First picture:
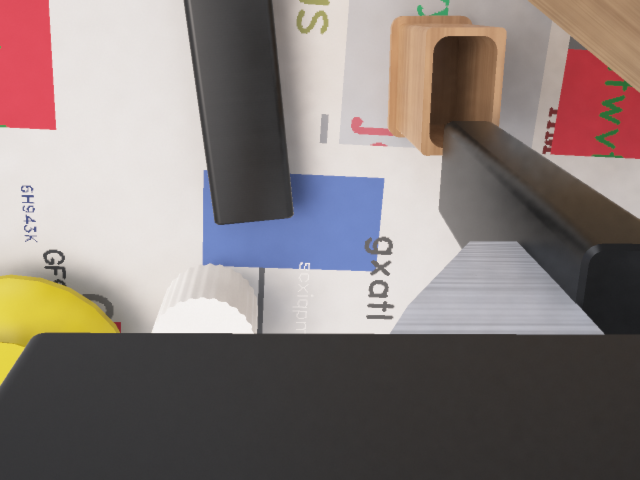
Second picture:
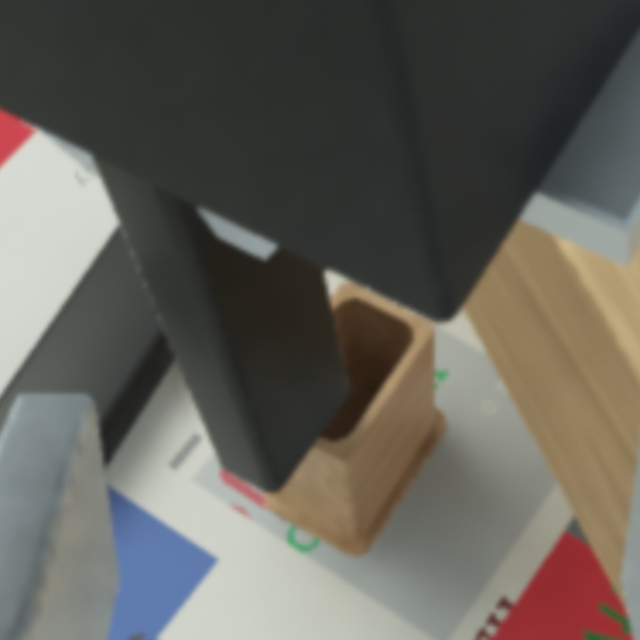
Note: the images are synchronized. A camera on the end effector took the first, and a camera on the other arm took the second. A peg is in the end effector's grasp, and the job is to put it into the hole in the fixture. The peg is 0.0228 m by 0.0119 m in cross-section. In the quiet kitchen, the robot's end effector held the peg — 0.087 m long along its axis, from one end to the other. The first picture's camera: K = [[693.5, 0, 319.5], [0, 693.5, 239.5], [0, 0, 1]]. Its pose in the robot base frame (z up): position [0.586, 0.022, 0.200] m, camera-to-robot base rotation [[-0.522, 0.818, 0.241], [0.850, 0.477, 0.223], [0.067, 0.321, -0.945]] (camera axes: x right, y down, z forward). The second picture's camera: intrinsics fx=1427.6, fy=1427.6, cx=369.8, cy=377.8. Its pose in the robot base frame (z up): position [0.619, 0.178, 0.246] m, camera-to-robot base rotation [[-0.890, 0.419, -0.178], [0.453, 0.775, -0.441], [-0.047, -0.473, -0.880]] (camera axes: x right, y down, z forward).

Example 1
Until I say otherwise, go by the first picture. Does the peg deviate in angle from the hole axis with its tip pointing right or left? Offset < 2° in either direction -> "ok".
right
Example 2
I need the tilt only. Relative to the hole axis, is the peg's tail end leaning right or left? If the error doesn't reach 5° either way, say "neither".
neither
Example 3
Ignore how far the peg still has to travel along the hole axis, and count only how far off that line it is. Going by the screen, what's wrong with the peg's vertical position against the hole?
It's low
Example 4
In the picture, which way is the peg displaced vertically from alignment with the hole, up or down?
Down
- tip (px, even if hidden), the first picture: (466, 169)
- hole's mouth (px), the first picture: (462, 93)
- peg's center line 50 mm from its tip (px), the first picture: (528, 237)
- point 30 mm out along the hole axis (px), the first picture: (503, 112)
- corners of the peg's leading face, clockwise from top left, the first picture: (446, 123), (493, 123), (485, 214), (440, 214)
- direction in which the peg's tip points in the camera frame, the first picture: [-0.01, -0.32, 0.95]
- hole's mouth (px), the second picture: (344, 367)
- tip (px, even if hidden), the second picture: (286, 426)
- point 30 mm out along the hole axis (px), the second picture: (331, 270)
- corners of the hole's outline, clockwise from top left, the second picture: (347, 291), (422, 328), (341, 448), (264, 407)
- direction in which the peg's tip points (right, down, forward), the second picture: [0.10, 0.50, 0.86]
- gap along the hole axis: 7.1 mm
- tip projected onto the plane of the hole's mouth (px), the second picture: (290, 446)
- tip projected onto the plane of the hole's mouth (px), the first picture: (458, 163)
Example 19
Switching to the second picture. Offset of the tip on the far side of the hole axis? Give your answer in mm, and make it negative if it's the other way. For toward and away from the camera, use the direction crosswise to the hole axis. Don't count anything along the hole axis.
-12.6
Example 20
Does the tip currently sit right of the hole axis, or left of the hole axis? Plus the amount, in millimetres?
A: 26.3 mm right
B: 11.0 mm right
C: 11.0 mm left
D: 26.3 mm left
C
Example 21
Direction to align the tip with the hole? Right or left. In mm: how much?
right, 11.0 mm
